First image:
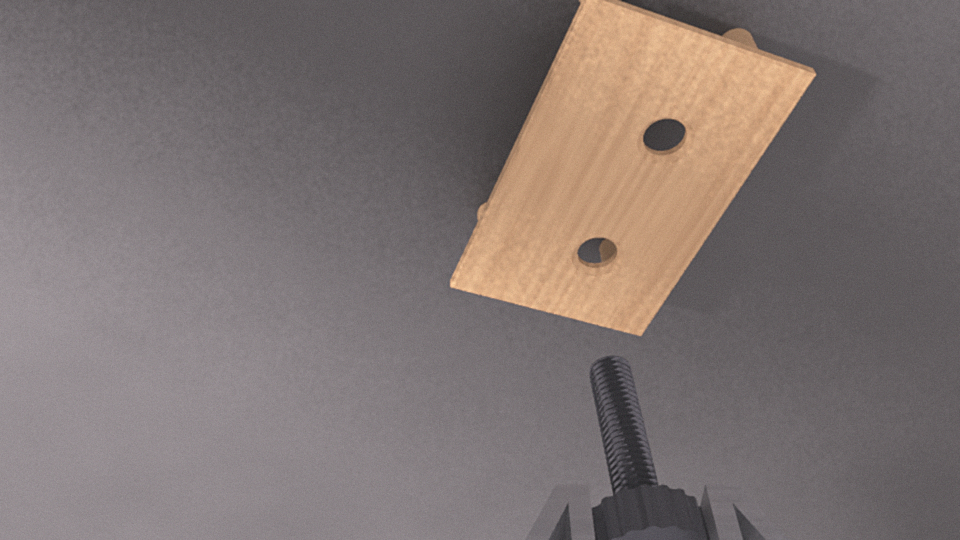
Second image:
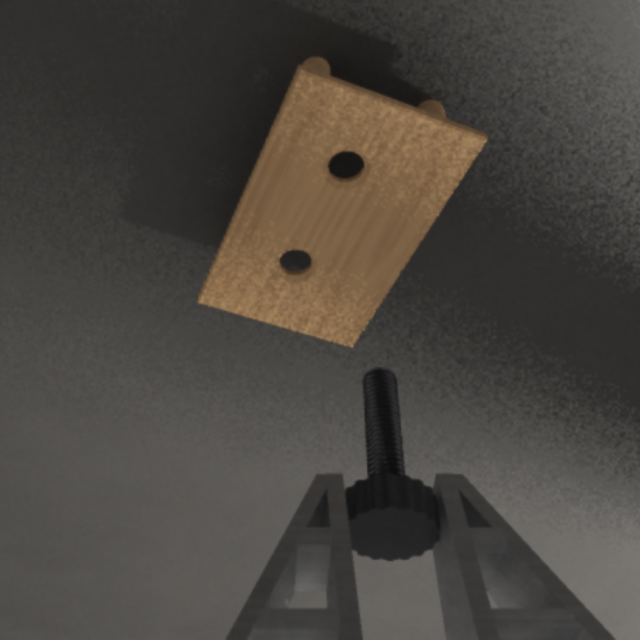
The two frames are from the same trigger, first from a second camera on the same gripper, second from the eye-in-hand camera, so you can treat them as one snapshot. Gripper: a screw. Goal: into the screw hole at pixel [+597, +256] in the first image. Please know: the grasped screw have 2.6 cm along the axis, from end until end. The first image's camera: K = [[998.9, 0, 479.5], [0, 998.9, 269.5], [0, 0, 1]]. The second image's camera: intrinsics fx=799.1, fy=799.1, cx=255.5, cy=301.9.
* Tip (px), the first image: (609, 369)
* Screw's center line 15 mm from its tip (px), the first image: (632, 472)
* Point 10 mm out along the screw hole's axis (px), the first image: (605, 301)
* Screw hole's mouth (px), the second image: (346, 169)
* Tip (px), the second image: (379, 378)
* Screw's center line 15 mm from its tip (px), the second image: (385, 462)
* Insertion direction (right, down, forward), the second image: [0.03, -0.67, 0.74]
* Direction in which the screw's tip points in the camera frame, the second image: [0.06, -0.67, 0.74]
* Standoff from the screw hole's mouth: 35 mm
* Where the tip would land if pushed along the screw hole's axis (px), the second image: (361, 232)
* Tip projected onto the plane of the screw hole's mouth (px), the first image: (578, 188)
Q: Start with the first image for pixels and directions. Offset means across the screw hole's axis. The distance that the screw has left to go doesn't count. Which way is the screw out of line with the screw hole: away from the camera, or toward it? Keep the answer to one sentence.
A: It is out of line toward the camera.
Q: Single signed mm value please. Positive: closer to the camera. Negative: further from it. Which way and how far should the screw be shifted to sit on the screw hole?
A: -13
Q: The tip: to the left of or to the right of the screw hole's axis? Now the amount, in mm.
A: Left, 1 mm
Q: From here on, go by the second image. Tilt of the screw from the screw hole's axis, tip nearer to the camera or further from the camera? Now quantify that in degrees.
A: 0°
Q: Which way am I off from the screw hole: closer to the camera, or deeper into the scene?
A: Deeper into the scene.
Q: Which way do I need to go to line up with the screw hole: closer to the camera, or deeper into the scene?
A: Closer to the camera.
